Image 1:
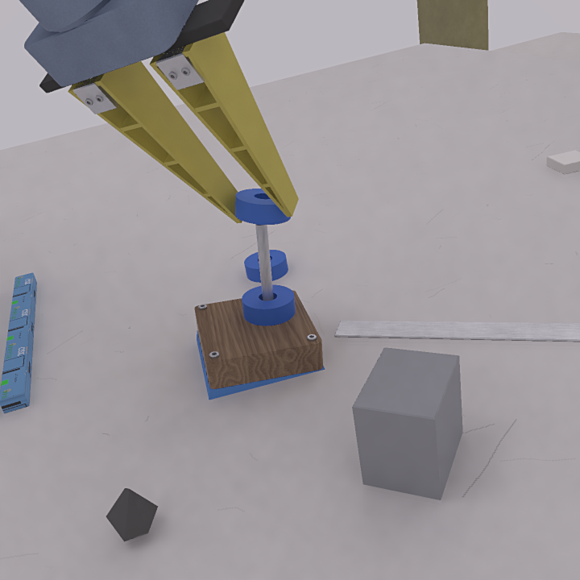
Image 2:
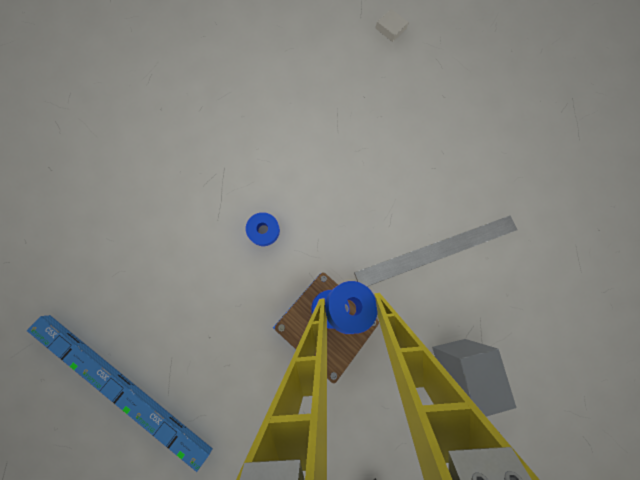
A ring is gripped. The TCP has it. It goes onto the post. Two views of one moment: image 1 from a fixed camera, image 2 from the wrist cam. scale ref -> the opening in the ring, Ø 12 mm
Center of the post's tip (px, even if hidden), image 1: (261, 222)
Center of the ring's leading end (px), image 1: (263, 215)
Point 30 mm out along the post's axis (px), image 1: (256, 174)
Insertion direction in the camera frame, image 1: [0.07, 0.89, 0.45]
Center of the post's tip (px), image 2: (343, 308)
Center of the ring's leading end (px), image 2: (347, 308)
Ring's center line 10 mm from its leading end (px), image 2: (352, 306)
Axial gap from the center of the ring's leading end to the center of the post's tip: 4 mm
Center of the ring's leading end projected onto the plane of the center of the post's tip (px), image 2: (346, 308)
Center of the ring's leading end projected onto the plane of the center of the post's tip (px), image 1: (263, 222)
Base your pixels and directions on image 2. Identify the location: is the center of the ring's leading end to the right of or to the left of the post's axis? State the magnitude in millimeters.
2 mm right
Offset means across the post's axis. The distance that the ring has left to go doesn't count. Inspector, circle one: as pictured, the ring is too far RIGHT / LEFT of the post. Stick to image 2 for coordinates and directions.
Right
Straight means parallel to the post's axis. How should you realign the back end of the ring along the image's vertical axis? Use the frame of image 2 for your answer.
Tilt it down
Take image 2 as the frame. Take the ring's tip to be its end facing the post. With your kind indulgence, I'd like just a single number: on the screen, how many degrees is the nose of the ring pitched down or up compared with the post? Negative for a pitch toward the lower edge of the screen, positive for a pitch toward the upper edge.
-7°
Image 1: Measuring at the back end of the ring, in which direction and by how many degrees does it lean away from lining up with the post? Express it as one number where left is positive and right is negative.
-8°
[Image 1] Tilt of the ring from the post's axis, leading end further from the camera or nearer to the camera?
Nearer
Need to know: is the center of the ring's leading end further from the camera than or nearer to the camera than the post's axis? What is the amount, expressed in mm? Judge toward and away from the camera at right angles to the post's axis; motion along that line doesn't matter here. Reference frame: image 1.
1 mm nearer
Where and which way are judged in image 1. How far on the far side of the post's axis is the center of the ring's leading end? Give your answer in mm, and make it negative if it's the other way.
-1
